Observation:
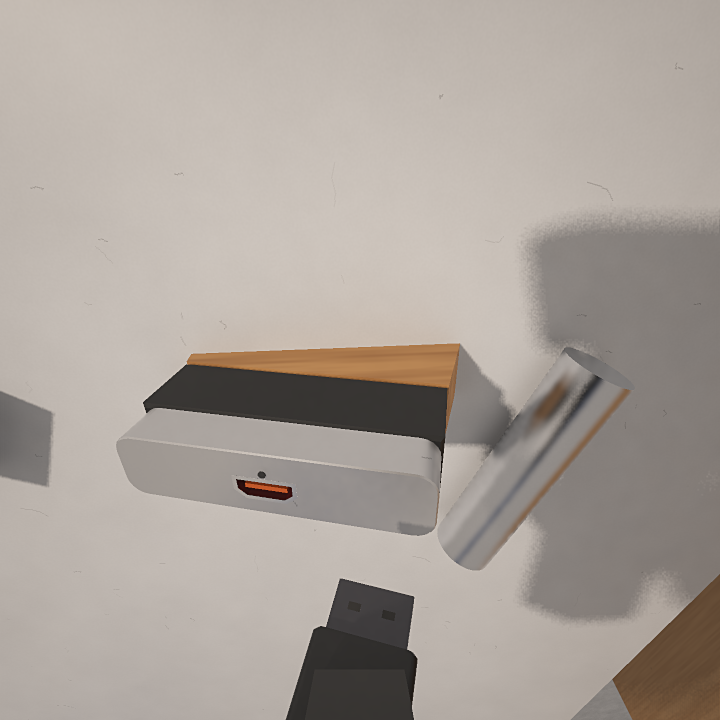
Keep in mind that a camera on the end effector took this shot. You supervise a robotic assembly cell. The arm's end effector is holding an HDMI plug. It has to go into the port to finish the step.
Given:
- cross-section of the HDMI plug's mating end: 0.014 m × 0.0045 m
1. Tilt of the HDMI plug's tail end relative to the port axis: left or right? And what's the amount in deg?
1° left

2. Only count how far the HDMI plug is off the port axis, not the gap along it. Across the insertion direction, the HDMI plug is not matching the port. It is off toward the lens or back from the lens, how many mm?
Toward the lens, 12 mm.

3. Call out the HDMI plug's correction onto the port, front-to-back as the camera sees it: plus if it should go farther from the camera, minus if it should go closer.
+12 mm

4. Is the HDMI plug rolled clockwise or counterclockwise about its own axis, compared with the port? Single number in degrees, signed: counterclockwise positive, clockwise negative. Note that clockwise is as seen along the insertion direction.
-1

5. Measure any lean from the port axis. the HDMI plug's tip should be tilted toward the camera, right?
no
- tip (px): (376, 592)
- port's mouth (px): (264, 490)
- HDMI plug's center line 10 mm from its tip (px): (363, 652)
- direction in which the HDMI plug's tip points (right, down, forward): [0.25, -0.58, 0.77]
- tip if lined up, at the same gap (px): (222, 569)
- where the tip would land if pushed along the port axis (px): (392, 502)
